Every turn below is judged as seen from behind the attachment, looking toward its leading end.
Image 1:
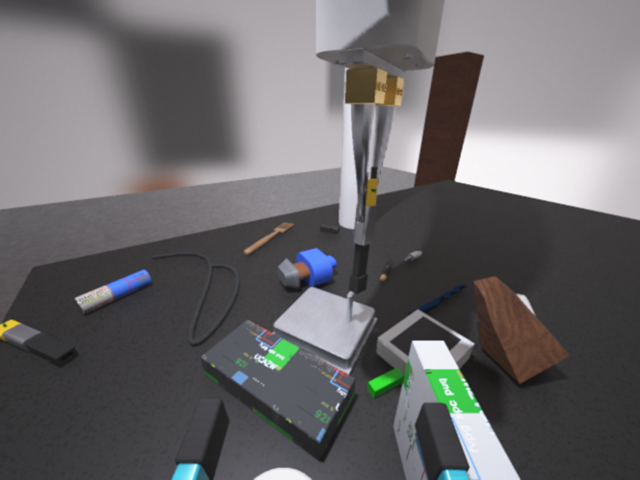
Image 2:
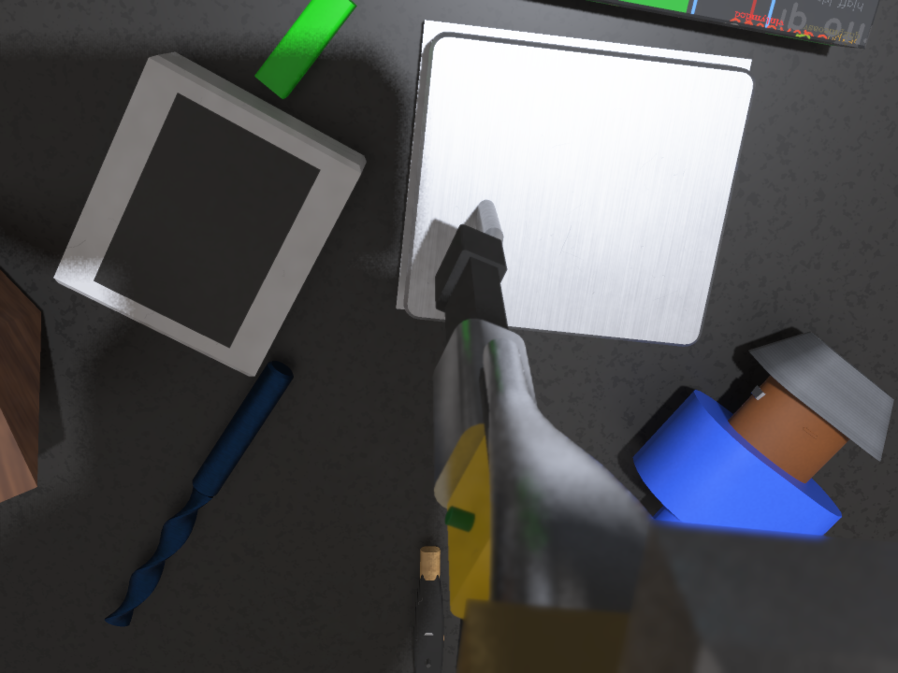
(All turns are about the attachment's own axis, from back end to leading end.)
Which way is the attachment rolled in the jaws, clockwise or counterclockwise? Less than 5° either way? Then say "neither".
clockwise

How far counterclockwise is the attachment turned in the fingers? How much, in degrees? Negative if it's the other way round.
-17
